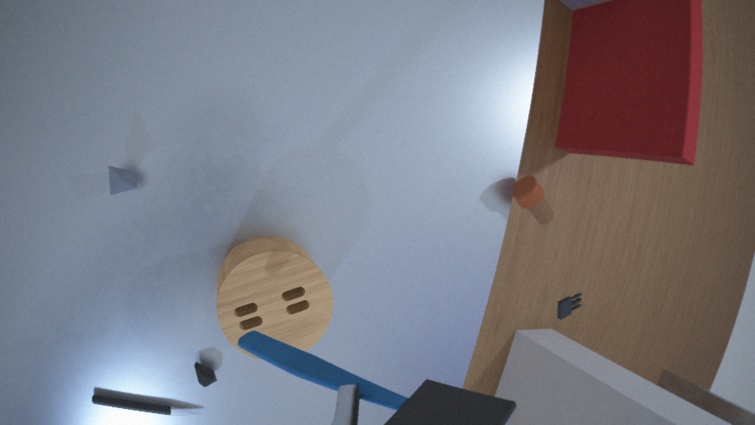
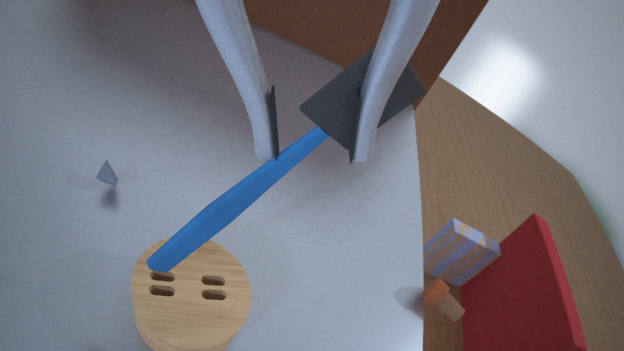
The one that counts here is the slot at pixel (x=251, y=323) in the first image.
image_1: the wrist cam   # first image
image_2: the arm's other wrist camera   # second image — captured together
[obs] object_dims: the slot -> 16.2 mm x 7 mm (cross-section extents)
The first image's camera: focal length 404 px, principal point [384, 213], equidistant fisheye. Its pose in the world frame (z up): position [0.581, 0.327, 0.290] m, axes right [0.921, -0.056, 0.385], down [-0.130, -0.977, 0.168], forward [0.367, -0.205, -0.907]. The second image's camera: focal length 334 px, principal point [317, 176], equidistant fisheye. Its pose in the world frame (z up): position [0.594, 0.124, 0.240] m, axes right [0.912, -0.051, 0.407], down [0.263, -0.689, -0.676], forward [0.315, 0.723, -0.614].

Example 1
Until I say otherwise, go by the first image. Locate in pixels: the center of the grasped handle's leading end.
[244, 337]
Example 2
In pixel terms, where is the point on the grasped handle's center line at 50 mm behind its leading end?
[292, 359]
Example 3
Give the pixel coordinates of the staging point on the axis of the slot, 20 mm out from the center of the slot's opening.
[253, 336]
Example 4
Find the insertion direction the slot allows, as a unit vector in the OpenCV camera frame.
[-0.38, -0.17, 0.91]
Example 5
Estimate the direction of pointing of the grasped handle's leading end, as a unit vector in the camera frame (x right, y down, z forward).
[-0.74, 0.01, 0.67]
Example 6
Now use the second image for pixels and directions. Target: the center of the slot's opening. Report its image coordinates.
[162, 290]
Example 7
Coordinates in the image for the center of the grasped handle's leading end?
[154, 268]
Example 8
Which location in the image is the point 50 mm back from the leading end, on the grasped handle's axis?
[205, 225]
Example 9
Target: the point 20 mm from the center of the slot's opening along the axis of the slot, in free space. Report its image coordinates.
[163, 276]
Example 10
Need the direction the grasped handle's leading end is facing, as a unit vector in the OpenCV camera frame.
[-0.76, 0.56, 0.33]
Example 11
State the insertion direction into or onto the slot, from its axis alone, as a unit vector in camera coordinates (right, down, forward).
[-0.41, 0.68, 0.61]
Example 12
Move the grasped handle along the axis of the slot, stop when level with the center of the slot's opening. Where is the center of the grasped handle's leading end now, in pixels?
[154, 285]
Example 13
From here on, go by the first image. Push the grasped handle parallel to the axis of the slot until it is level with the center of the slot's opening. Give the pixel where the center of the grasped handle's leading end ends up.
[242, 321]
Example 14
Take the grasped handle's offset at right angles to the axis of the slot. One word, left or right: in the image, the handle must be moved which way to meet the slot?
right
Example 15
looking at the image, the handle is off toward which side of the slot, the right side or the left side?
the left side
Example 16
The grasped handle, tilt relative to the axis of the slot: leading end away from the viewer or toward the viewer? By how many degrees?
Away, 7°
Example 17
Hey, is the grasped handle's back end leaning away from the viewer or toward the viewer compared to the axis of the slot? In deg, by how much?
Toward, 7°
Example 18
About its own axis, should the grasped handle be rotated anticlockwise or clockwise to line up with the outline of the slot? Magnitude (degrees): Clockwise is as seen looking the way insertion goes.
Clockwise, 3°
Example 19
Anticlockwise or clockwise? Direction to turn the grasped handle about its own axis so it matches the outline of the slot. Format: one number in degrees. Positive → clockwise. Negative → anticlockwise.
3
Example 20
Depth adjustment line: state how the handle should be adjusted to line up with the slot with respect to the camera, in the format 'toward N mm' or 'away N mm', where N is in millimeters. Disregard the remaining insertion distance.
away 2.1 mm
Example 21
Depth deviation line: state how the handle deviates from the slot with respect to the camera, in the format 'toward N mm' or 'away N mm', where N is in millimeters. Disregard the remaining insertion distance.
toward 2.1 mm
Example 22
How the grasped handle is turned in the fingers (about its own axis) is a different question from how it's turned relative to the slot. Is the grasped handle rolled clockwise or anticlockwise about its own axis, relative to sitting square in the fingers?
Anticlockwise
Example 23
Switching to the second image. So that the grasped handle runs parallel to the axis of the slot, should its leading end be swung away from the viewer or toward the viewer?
Away
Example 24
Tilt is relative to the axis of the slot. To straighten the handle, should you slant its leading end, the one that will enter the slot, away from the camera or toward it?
away
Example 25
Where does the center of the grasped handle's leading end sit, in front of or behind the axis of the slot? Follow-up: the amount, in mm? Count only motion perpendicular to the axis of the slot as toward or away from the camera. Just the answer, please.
Behind, 3.0 mm
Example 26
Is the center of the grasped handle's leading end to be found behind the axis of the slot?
Yes
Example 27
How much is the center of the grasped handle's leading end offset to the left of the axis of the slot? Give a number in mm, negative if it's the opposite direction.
5.2
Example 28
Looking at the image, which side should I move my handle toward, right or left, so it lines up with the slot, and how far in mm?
Right, 5.2 mm
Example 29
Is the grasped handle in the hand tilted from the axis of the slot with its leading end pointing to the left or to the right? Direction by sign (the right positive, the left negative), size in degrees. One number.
-27
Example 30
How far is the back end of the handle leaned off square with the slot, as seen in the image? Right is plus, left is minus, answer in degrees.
27°
